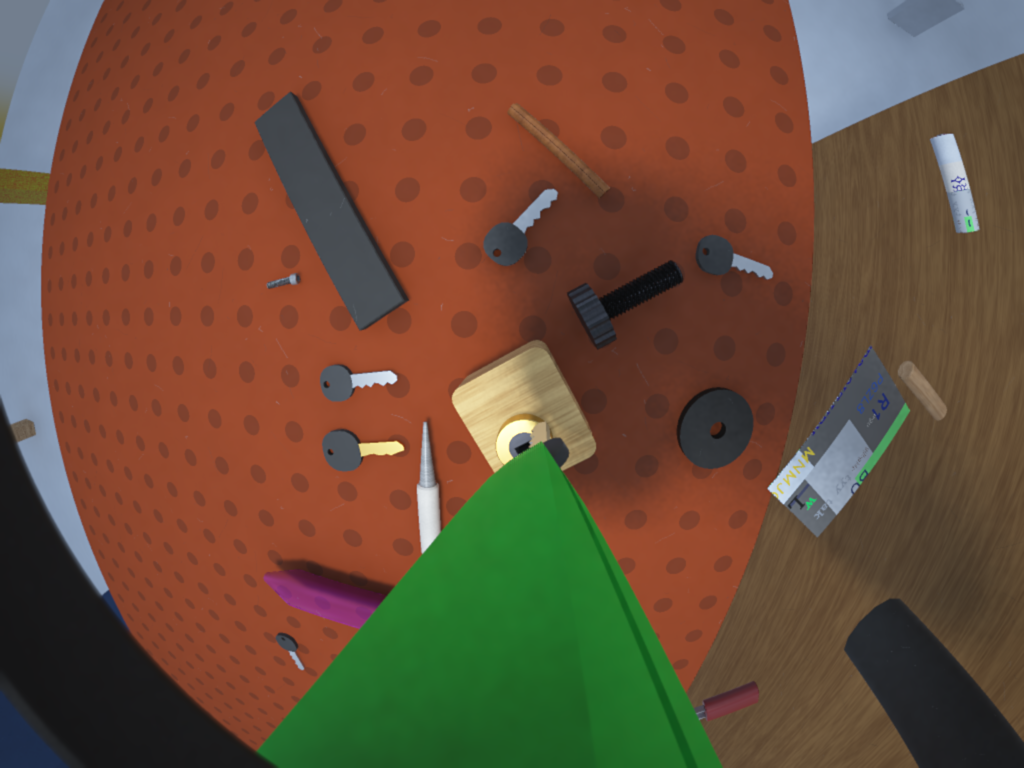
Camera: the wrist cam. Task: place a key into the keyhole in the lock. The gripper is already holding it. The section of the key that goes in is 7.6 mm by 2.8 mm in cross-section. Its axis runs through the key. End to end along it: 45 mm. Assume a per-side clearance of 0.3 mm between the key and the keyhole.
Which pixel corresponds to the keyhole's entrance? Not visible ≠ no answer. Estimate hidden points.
(524, 447)
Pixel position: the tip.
(539, 427)
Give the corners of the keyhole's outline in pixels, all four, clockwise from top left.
(514, 448), (531, 439), (535, 446), (517, 454)
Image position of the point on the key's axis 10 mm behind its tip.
(539, 435)
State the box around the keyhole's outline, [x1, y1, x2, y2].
[514, 439, 535, 454]
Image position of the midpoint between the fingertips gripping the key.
(537, 465)
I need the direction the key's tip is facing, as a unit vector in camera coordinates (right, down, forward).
[0.06, -0.22, 0.97]
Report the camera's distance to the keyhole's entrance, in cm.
17.3 cm
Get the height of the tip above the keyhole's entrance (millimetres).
6 mm
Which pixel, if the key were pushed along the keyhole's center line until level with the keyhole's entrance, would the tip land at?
(539, 422)
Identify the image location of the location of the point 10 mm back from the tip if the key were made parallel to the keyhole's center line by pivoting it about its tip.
(539, 435)
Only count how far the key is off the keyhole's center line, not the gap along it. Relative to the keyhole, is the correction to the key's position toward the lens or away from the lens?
Away from the lens
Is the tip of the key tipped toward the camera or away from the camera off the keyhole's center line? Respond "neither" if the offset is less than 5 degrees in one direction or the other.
neither
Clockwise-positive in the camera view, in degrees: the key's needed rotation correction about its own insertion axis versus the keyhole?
5°
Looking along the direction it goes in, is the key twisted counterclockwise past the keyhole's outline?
Yes.
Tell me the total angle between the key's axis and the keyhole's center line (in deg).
0 degrees
